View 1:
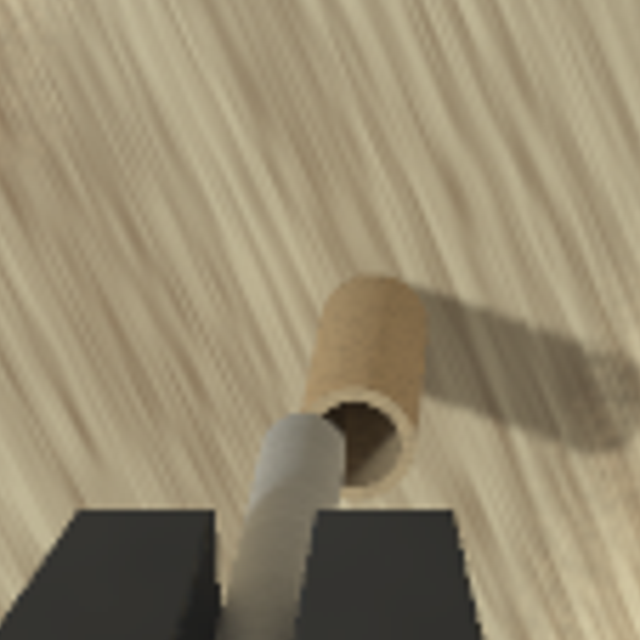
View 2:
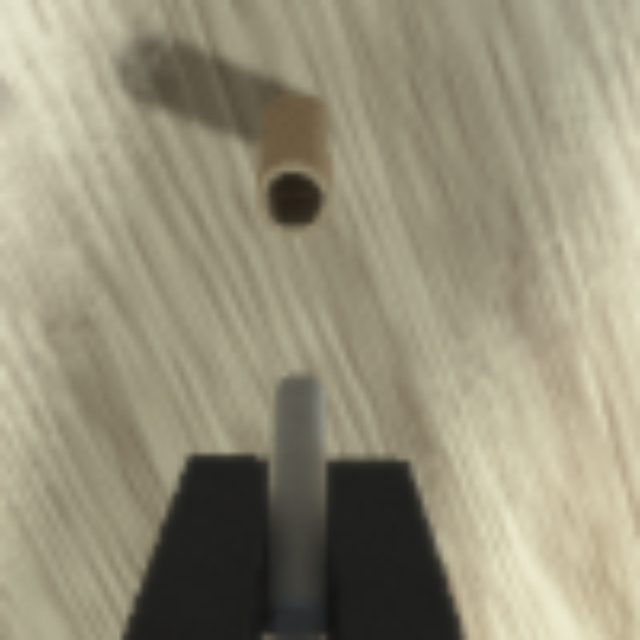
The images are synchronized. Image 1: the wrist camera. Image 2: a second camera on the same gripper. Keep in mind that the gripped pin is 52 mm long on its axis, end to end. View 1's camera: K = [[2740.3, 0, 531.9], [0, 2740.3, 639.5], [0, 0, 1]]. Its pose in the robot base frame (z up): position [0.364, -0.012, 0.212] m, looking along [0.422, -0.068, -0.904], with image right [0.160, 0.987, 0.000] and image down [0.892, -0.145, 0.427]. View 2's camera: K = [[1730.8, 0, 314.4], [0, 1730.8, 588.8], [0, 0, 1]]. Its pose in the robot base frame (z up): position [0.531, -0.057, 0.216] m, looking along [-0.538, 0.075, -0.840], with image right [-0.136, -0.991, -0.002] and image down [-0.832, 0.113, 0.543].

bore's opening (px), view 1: (355, 444)
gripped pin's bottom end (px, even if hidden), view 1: (305, 448)
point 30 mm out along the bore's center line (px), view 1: (332, 583)
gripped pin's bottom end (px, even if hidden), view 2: (300, 392)
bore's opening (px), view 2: (293, 200)
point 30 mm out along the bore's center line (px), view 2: (290, 286)
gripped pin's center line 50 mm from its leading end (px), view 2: (295, 613)
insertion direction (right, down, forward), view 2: [0.00, -0.54, 0.84]
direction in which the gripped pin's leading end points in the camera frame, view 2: [0.00, -0.54, 0.84]
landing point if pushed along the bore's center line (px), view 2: (302, 287)
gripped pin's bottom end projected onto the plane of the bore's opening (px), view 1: (334, 306)
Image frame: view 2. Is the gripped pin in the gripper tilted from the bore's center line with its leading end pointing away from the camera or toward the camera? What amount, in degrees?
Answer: 0°
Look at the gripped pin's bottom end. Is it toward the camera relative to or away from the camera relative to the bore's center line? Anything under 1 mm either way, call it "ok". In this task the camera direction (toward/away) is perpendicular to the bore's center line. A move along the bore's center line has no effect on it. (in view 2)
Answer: away
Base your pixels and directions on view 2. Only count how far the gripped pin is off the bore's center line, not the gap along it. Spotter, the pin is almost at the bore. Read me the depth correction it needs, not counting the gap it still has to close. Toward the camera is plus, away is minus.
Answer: +13 mm
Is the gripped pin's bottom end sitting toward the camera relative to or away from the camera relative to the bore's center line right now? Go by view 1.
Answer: toward
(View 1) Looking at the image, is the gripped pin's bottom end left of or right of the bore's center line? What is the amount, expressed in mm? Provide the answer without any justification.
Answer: left, 4 mm
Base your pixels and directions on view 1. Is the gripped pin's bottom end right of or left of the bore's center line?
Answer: left
